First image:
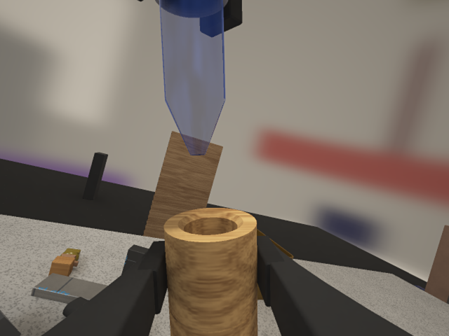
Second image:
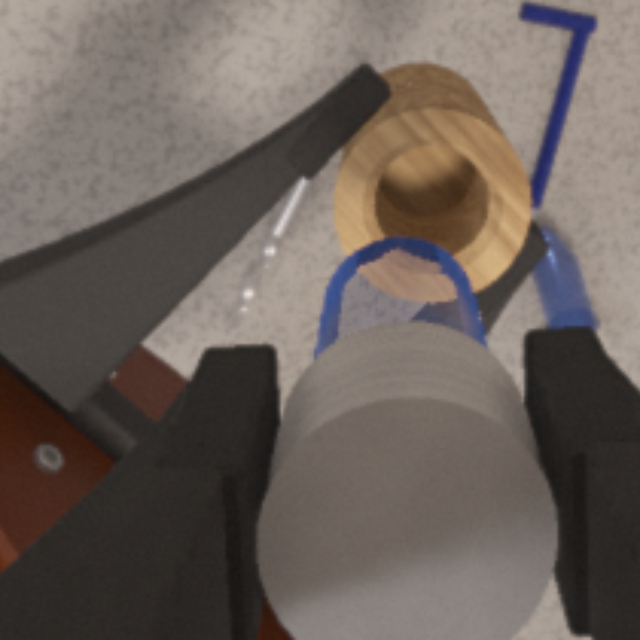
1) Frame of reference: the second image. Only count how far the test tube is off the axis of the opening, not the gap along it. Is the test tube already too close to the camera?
No
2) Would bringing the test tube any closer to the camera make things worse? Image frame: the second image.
No
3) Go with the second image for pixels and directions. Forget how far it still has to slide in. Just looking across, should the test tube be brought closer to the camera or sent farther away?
closer
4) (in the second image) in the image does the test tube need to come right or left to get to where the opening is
right
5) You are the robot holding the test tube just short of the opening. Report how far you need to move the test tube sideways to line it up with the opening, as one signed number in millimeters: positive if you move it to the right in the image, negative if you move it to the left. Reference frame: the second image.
+6.3 mm
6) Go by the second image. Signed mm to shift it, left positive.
-6.3 mm
